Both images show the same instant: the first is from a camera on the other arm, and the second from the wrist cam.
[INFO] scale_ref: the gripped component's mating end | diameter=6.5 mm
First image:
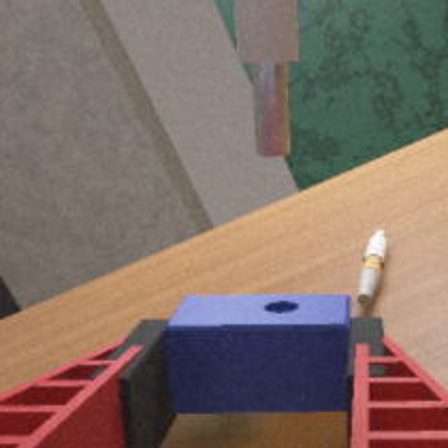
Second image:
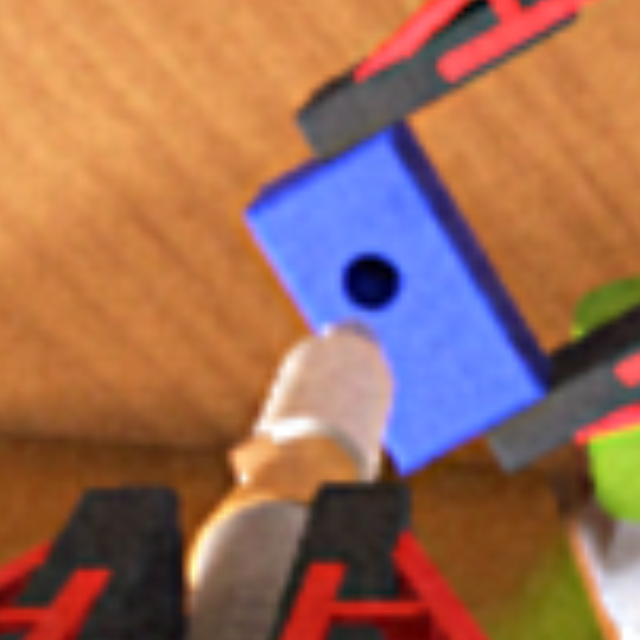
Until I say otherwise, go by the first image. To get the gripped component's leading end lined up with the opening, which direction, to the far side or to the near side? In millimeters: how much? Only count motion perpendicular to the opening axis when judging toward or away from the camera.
0 mm
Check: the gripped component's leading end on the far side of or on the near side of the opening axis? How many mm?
0 mm
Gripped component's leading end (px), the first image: (273, 153)
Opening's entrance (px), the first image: (281, 306)
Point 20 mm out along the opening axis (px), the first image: (276, 210)
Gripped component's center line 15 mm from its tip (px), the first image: (269, 71)
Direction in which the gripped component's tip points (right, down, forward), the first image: [0.00, 0.93, 0.38]
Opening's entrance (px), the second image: (372, 281)
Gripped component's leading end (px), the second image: (351, 345)
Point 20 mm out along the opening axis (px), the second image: (359, 321)
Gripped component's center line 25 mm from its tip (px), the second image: (330, 409)
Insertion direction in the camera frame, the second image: [-0.02, -0.31, 0.95]
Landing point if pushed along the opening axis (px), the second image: (372, 281)
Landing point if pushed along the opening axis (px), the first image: (281, 306)
